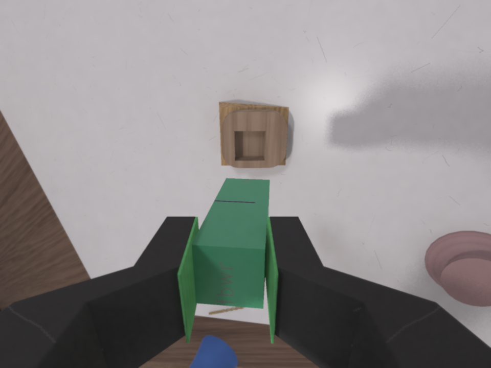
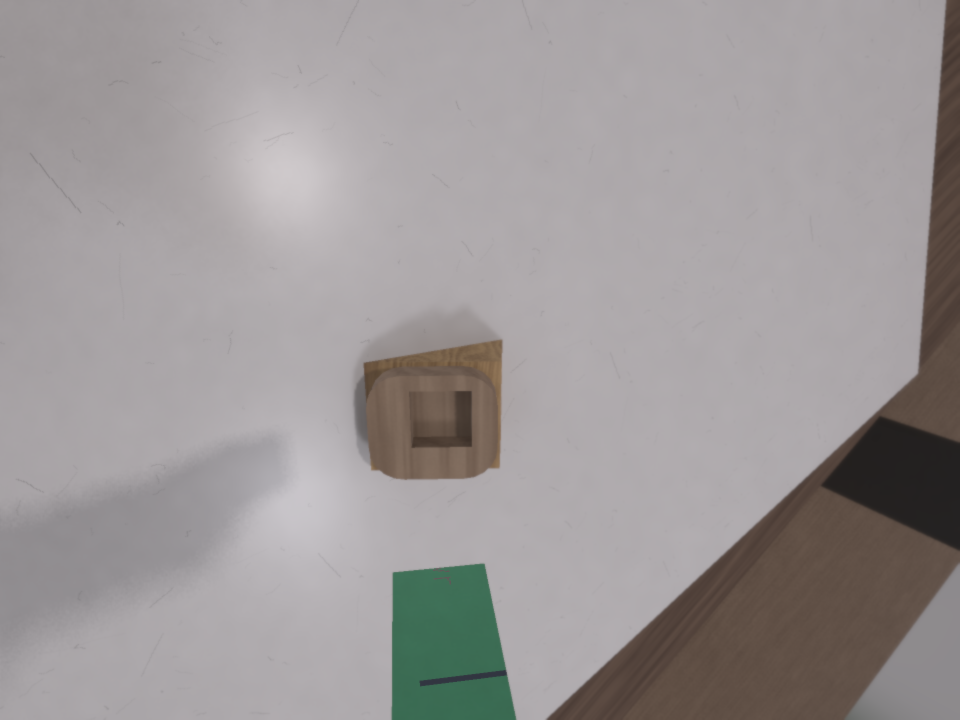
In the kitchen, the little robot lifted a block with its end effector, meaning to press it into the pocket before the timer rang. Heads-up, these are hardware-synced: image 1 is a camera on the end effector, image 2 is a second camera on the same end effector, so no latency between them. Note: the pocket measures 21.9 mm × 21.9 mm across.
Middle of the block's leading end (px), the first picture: [247, 199]
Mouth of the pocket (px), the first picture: [249, 146]
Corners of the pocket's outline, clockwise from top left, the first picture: [234, 131], [265, 131], [264, 160], [234, 160]
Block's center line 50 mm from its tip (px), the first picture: [229, 271]
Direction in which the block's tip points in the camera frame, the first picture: [0.10, -0.34, 0.94]
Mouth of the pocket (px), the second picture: [441, 419]
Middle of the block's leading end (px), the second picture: [439, 601]
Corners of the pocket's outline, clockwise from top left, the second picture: [409, 391], [471, 390], [472, 446], [411, 447]
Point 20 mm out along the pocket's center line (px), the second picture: [439, 446]
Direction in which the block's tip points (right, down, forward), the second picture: [-0.14, -0.39, 0.91]
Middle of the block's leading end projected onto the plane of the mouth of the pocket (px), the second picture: [448, 423]
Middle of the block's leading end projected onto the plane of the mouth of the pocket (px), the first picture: [246, 144]
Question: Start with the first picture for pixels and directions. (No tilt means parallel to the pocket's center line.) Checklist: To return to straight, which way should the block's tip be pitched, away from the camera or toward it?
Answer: The tip should be pitched 4° toward the camera.
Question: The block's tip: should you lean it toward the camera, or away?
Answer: toward
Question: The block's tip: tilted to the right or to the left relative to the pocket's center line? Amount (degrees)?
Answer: Right, 6°
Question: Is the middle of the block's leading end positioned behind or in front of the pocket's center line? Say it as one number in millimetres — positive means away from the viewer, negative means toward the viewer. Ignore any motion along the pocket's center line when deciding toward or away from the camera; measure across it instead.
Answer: -1
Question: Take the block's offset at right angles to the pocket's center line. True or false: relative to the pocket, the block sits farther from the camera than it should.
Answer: False
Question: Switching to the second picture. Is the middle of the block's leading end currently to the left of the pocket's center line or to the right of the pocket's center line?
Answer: Right
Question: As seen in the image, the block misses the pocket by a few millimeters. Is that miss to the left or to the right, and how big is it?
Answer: To the right, 3 mm
